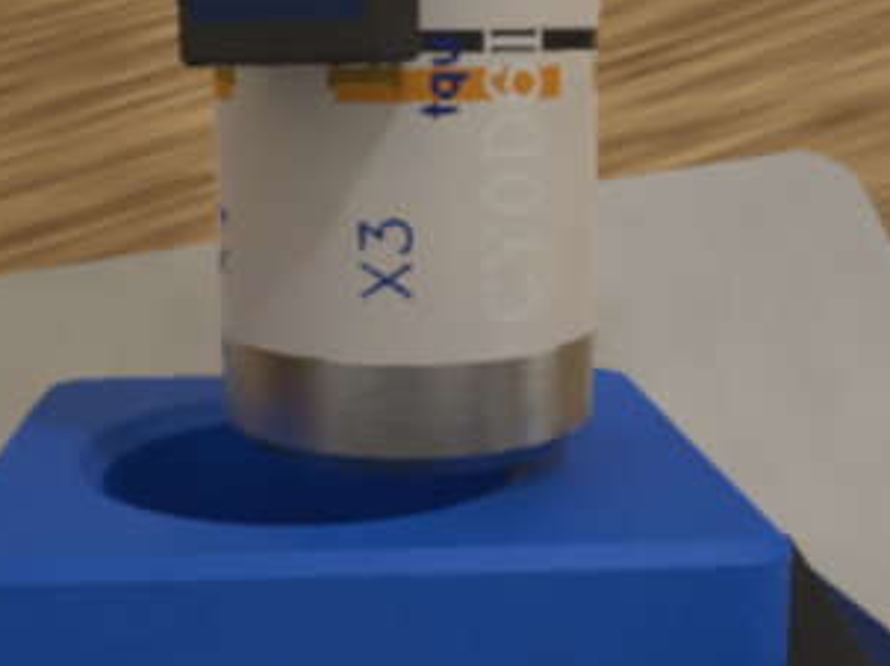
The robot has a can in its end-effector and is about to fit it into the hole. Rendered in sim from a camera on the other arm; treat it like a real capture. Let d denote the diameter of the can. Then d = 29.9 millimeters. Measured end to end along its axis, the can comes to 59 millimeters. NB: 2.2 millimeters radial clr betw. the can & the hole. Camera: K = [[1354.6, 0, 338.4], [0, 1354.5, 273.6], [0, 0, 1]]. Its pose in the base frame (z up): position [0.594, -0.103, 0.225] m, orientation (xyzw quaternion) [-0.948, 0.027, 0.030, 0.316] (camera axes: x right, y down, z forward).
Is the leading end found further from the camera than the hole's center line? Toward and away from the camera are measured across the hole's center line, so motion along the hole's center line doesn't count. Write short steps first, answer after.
Leading end at (406, 426), hole at (305, 447)
Gap along the axis ≈ 2.7 mm
Pushed straight in, it lands at (407, 457)
Its miss has a component of 12.1 px nearer to the camera
Scale that way ≈ 3.56 px/mm
Offset = 12.1 / 3.56 = 3.4 mm
Answer: No
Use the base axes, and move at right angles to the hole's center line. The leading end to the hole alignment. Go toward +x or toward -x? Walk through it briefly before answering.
Move to the right ≈ -8.5 mm, along [1.00, -0.03, -0.06]
Move further from the camera ≈ 3.4 mm, along [-0.02, 0.73, -0.69]
x: -8.5 × 1.0 + 3.4 × -0.02 = -8.6 mm
Answer: -x
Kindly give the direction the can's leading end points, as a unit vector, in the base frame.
[-0.06, -0.69, -0.72]
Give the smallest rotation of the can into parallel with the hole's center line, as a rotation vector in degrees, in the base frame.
[0, 0, 0]
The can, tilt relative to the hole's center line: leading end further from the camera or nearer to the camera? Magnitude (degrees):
0 deg
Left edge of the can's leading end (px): (249, 428)
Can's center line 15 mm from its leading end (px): (405, 246)
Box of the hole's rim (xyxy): [100, 395, 508, 516]
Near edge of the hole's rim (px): (297, 516)
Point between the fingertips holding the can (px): (397, 59)
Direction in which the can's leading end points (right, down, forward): [0.02, 0.99, 0.17]
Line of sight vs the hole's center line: 73 deg
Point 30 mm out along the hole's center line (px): (297, 91)
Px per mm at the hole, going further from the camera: 3.5
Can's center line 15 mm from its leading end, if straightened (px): (405, 246)
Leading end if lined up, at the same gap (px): (304, 416)
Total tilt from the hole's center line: 0 deg
